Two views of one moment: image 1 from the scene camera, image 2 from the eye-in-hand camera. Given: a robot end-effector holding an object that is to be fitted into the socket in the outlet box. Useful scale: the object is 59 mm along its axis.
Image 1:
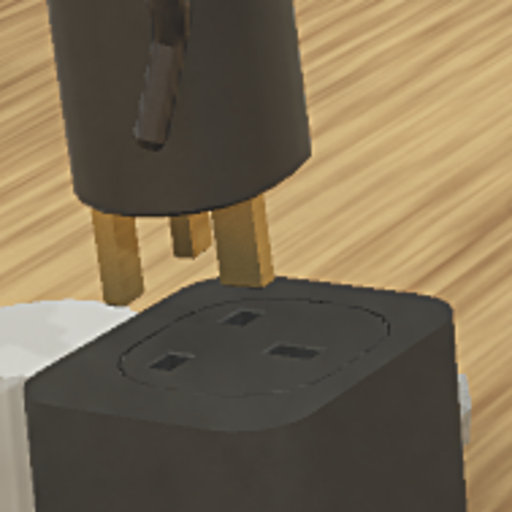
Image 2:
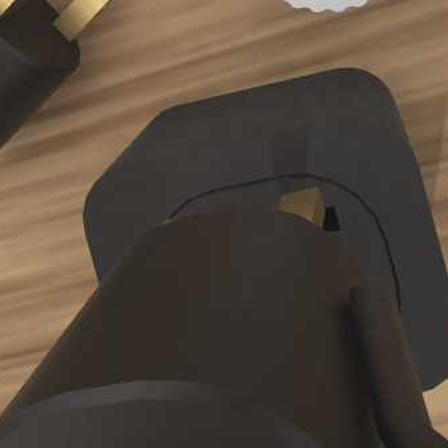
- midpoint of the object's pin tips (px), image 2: (258, 267)
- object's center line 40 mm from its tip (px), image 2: (205, 433)
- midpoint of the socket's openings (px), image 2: (274, 282)
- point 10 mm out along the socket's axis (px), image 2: (270, 311)
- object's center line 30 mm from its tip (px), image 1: (185, 108)

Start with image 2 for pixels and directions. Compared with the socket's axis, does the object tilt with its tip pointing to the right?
yes

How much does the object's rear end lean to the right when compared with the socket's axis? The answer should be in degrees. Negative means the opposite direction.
-3
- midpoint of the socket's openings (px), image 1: (254, 345)
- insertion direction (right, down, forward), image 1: [0.07, 0.97, 0.22]

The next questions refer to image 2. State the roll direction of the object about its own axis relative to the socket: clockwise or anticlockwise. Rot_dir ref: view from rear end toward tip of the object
anticlockwise
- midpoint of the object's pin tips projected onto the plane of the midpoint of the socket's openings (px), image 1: (213, 339)
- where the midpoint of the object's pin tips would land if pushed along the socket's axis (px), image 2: (264, 240)

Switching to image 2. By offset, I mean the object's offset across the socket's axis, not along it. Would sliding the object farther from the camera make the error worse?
No

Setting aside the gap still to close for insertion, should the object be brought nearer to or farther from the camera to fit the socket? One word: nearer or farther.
farther
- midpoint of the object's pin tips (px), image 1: (208, 280)
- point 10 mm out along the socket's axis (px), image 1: (249, 287)

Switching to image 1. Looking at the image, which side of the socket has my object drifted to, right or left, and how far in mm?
Left, 6.6 mm

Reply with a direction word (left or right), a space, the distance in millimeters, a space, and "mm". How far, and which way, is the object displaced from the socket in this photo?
left 6.6 mm
